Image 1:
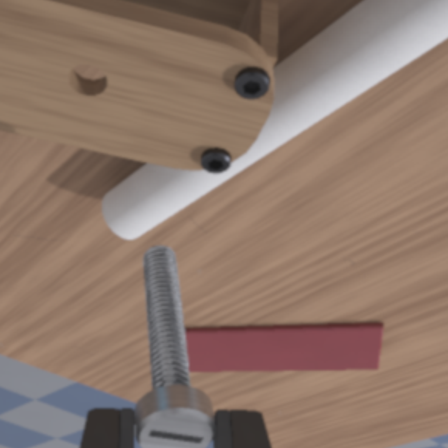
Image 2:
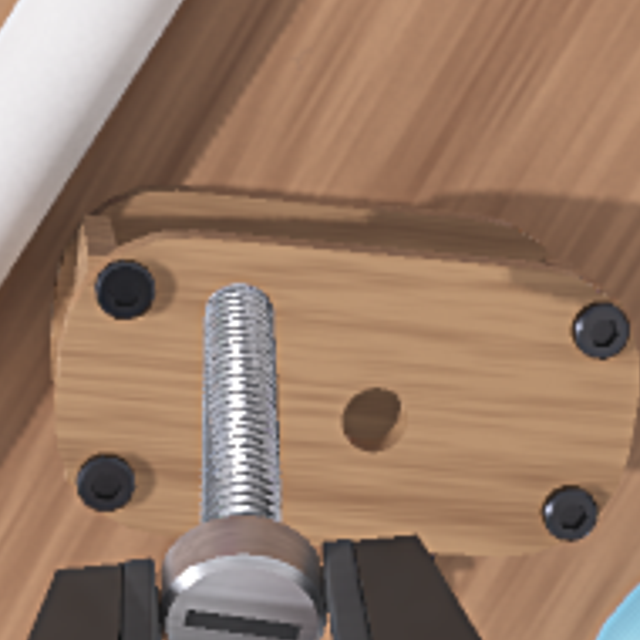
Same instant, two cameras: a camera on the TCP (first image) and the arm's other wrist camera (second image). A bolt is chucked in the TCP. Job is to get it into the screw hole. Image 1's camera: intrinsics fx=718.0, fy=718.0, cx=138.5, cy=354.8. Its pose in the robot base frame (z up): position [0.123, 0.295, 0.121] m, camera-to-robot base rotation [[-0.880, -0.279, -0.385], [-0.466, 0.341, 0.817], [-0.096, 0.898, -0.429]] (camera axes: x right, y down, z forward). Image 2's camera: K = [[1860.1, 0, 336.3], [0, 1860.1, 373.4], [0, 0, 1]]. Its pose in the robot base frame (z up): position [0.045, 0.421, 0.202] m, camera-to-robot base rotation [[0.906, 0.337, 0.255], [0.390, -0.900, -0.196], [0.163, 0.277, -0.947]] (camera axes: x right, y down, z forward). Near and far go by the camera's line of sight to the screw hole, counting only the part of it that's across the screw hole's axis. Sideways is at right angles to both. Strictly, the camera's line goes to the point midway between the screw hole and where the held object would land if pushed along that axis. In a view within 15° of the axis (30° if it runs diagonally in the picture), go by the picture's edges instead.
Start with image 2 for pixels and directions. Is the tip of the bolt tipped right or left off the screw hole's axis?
right
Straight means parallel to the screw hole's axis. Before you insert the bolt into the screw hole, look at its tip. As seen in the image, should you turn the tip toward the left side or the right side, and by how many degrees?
The left side, 14 degrees
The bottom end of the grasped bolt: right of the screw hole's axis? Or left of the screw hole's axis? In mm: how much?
6.1 mm left
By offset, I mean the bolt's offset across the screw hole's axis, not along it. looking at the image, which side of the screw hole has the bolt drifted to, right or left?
left
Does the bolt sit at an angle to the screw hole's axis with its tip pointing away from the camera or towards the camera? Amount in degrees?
13 degrees towards
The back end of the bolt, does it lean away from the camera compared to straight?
Yes
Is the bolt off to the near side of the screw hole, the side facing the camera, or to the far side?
near
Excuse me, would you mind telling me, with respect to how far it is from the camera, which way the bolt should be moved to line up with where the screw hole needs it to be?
Farther from the camera
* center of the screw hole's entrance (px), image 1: (87, 80)
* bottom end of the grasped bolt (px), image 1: (159, 257)
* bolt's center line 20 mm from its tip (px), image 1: (166, 337)
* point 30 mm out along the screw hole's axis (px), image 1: (62, 227)
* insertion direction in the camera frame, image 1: [0.10, -0.90, 0.43]
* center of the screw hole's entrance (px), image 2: (375, 420)
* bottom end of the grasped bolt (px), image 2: (239, 311)
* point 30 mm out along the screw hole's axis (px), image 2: (440, 526)
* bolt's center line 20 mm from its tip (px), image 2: (240, 452)
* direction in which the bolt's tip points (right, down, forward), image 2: [-0.05, -0.56, 0.82]
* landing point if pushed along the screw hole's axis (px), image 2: (213, 255)
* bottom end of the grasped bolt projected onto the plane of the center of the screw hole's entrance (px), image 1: (168, 161)
